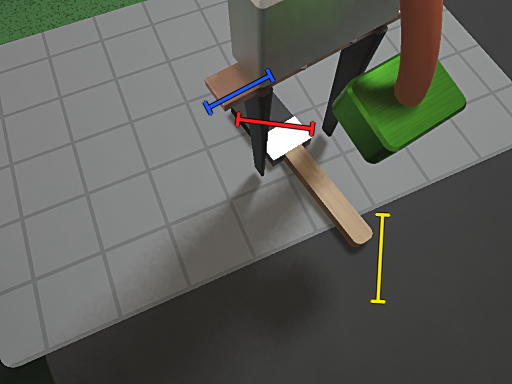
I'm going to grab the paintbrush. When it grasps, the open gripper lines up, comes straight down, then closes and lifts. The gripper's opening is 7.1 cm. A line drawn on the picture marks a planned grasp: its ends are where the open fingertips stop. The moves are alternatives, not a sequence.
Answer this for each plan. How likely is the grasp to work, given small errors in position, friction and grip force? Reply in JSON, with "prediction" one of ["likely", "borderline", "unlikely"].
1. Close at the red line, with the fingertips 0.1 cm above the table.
{"prediction": "unlikely"}
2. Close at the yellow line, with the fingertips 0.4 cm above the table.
{"prediction": "unlikely"}
